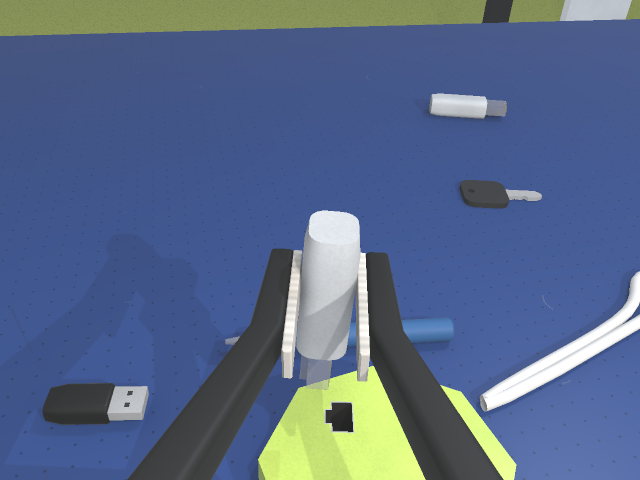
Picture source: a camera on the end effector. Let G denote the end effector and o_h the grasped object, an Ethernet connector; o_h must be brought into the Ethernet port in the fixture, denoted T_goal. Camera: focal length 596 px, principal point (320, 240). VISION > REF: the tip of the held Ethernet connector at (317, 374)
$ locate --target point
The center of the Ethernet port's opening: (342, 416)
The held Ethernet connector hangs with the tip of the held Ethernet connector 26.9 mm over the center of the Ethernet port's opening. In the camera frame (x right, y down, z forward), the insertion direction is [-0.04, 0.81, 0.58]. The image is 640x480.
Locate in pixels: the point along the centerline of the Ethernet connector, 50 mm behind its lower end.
(332, 243)
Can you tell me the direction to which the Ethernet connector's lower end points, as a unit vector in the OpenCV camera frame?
[-0.08, 0.80, 0.60]
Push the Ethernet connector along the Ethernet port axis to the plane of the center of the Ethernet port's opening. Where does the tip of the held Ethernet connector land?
(314, 430)
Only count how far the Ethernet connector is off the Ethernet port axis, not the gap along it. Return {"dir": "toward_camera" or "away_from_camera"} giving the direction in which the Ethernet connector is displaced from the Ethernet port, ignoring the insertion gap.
{"dir": "toward_camera"}
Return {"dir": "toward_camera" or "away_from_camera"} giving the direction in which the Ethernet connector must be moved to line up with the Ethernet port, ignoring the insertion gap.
{"dir": "away_from_camera"}
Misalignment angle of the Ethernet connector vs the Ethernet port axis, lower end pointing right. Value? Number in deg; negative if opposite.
-2
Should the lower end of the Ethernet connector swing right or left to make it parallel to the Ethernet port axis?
right
